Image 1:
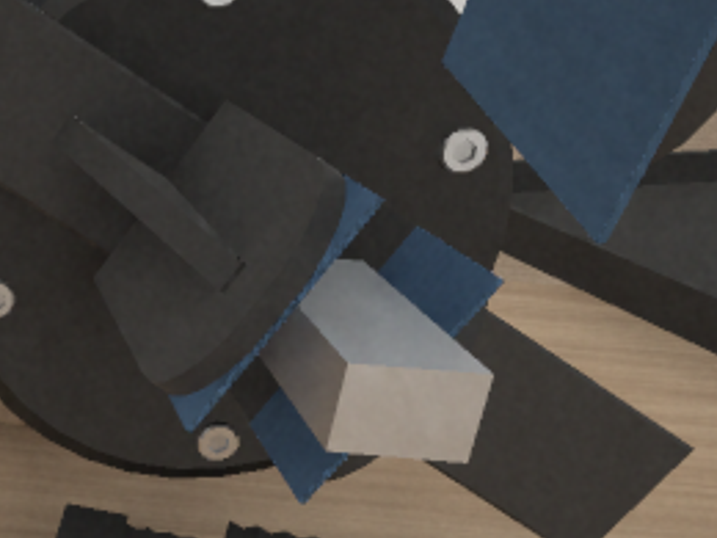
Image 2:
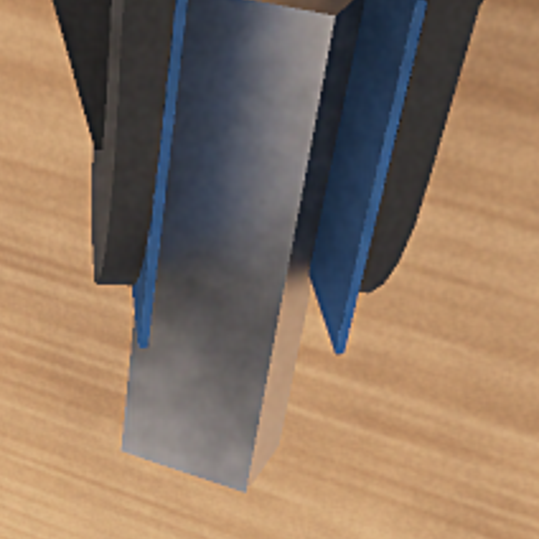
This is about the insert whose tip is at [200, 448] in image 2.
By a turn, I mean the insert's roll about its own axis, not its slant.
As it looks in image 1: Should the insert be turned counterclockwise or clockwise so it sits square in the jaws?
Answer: Clockwise
